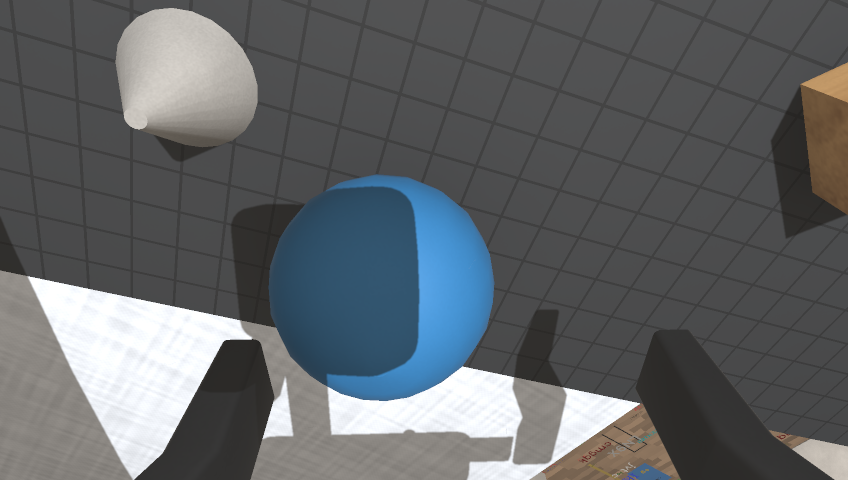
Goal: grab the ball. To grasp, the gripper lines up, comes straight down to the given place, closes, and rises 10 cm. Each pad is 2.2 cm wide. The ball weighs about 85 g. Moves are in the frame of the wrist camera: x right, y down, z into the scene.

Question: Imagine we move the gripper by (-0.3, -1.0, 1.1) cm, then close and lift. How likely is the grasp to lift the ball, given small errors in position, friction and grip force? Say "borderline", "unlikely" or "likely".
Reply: borderline

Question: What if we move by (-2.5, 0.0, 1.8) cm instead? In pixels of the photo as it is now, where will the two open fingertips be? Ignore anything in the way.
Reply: (199, 354) and (527, 346)

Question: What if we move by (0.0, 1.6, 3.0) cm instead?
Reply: (299, 395) and (600, 388)

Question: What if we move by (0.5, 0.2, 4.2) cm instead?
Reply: (324, 344) and (603, 338)
